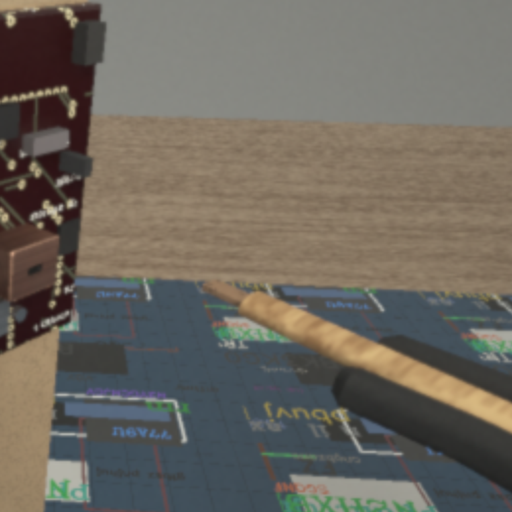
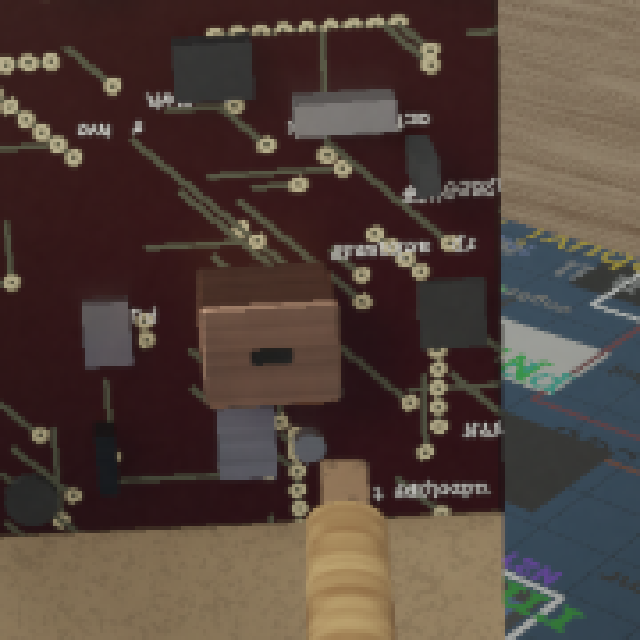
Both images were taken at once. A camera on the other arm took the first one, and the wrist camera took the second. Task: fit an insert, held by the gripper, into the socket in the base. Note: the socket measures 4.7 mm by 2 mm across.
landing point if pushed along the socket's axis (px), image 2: [297, 266]
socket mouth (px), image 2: [271, 356]

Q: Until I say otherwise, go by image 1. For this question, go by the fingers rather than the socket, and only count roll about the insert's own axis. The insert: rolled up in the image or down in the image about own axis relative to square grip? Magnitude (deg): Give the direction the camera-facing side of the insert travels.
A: 3° up
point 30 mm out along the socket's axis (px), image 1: [140, 318]
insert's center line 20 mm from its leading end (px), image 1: [305, 329]
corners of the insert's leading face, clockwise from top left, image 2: [320, 459], [367, 460], [367, 474], [320, 473]
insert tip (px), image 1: [209, 284]

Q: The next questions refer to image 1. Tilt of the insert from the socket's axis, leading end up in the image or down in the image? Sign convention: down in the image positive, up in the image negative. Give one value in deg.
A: -3

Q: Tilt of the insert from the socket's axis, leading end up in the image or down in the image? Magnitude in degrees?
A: 3° up

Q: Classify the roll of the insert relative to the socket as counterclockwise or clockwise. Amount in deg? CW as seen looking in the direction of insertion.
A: 1° clockwise

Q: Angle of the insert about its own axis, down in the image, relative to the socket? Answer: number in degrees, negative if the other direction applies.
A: -1
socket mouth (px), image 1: [35, 269]
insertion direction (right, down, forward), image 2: [0.05, -0.31, 0.95]

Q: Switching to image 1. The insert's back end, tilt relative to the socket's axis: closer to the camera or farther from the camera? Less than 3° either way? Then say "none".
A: closer

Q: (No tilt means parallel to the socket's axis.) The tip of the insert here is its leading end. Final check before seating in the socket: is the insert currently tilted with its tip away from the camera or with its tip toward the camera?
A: It is tilted with its tip 5° away from the camera.

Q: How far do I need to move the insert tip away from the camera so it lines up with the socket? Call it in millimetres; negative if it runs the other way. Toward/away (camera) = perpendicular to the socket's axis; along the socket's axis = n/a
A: 3

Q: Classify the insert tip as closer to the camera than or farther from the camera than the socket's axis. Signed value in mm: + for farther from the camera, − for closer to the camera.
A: -3
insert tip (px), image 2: [344, 466]
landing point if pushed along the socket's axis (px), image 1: [48, 220]
